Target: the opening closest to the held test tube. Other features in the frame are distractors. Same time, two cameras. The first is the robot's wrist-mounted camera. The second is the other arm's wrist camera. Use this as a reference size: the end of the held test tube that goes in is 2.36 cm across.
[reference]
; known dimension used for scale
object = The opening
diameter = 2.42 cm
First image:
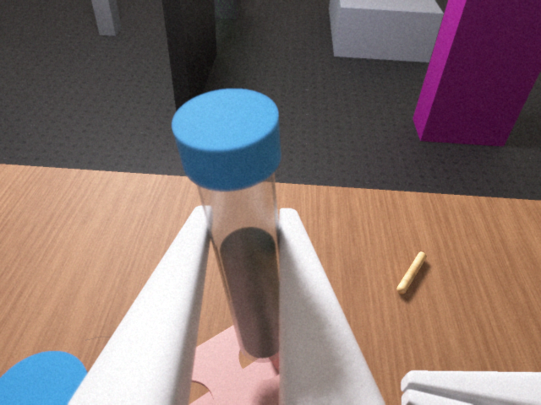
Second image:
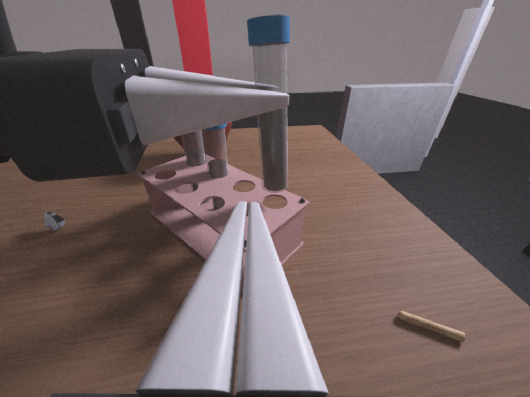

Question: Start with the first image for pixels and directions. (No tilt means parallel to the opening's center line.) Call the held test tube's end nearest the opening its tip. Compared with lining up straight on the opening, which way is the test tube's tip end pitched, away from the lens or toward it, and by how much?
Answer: Away from the lens, 2.8°

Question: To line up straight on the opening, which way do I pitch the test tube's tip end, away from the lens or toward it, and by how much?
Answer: Toward the lens, 2.8°
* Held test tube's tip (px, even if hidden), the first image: x=263, y=339
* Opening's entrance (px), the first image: x=263, y=355
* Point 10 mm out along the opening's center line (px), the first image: x=263, y=345
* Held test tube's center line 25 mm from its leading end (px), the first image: x=258, y=311
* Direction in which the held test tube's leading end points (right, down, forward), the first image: [0.07, 0.70, 0.71]
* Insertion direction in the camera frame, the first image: [-0.04, 0.74, 0.68]
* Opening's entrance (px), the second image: x=274, y=201
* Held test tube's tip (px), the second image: x=275, y=187
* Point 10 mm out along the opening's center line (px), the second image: x=275, y=192
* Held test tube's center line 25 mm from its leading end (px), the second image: x=274, y=161
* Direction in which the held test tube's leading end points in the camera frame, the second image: [0.06, 0.87, 0.49]
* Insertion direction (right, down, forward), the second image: [0.00, 0.82, 0.57]
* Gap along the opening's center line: 16 mm
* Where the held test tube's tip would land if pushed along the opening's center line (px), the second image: x=274, y=201
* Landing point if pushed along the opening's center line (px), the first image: x=262, y=356

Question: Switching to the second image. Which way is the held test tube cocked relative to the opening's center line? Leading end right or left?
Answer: Right

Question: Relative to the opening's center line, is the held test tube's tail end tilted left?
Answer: Yes
